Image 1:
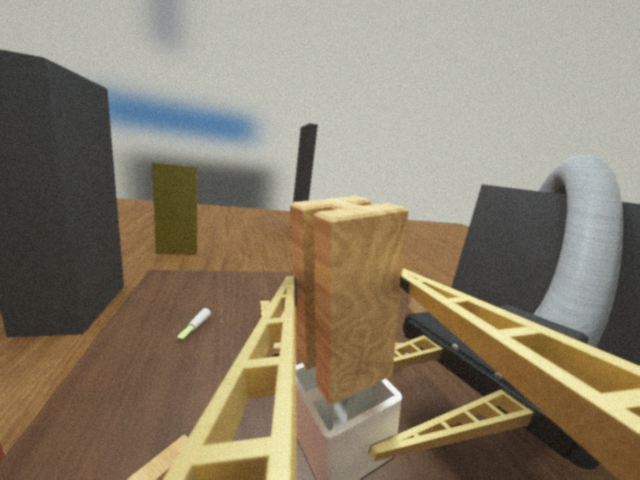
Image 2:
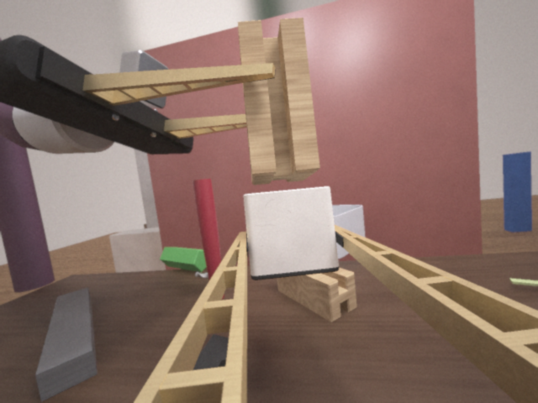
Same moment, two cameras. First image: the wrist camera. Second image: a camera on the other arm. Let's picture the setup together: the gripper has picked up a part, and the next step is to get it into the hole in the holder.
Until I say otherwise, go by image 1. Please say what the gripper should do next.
It's lined up and straight, so guide it straight in.
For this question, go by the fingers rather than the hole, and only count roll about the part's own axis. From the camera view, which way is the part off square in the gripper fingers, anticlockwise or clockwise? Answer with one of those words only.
anticlockwise
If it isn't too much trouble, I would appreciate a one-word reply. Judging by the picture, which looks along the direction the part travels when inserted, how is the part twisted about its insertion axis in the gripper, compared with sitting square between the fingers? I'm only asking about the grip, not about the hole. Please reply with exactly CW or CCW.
CCW
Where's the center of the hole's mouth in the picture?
[341, 382]
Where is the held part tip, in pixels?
[341, 366]
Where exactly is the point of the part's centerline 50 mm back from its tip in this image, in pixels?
[343, 280]
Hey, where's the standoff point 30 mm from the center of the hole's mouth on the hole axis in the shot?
[342, 334]
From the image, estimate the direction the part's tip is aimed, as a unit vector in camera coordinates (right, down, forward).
[0.02, 0.95, 0.32]
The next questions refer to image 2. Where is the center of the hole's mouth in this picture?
[281, 194]
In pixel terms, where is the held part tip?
[281, 178]
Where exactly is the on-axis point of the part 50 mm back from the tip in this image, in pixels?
[273, 97]
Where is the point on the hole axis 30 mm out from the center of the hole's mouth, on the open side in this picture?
[276, 145]
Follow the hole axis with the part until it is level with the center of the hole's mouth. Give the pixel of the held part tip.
[283, 194]
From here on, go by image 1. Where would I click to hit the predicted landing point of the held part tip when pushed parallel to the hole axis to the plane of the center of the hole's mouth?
[341, 380]
